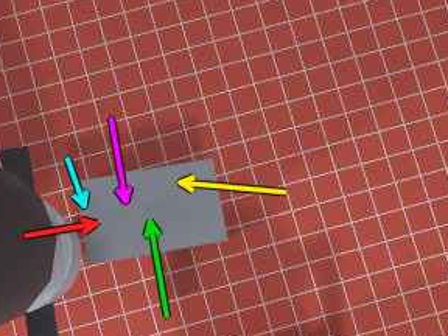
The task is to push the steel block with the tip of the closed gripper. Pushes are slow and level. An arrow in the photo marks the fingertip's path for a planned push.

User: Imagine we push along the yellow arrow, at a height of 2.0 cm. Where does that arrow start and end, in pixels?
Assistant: From (284, 192) to (180, 182)

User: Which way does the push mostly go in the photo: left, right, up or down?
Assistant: left

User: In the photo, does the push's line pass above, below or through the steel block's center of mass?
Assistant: Above it

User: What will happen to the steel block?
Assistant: It slides, and turns counterclockwise by about 10° (seen from above).
